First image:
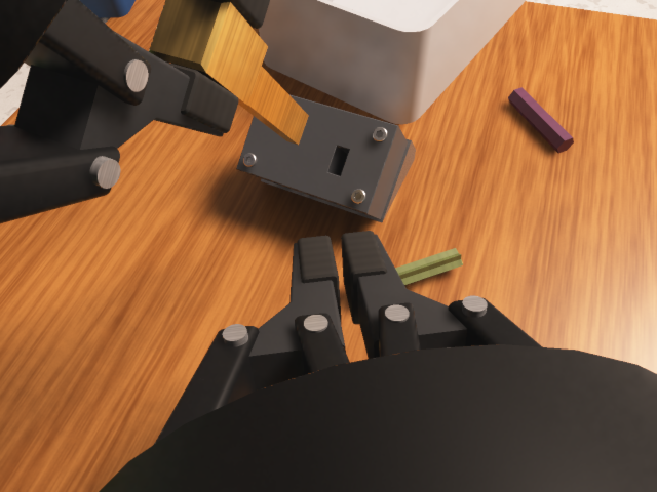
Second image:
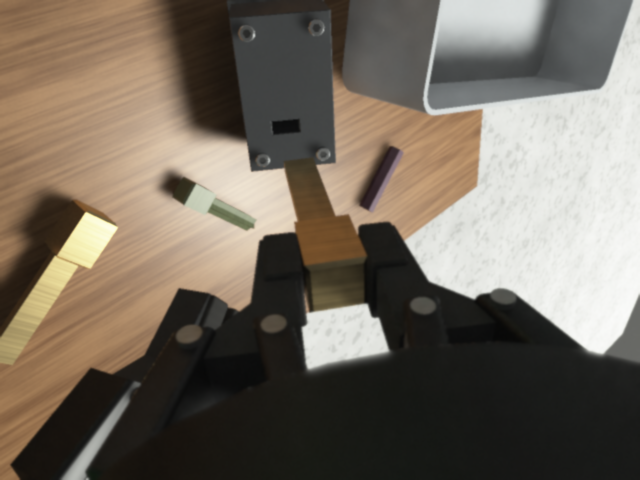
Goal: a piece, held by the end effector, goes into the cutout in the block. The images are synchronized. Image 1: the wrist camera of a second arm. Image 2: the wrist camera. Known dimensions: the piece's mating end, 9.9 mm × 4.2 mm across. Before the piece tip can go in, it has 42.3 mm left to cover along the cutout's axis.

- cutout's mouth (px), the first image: (338, 160)
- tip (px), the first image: (297, 128)
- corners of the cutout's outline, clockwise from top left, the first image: (336, 145), (349, 149), (340, 176), (327, 172)
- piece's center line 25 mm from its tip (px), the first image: (267, 101)
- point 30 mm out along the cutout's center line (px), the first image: (315, 144)
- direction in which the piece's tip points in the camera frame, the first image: [0.26, 0.06, 0.96]
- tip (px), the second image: (298, 164)
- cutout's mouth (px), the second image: (285, 126)
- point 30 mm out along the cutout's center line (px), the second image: (291, 157)
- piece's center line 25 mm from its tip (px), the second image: (310, 201)
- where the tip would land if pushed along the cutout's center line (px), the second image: (289, 119)
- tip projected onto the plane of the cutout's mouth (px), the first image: (333, 154)

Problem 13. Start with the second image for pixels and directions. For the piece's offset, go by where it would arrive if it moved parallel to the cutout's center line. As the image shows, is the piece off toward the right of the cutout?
Yes

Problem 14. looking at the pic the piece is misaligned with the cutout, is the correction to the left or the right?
to the left

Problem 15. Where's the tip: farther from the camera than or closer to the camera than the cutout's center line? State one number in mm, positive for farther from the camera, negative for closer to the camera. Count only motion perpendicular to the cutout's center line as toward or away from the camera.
-2.6

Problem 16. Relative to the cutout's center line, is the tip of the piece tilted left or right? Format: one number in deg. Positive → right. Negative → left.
-2

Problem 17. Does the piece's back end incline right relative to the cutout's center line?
yes

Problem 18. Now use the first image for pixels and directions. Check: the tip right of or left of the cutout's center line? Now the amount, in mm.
2.0 mm left

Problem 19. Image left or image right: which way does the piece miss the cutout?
Image left
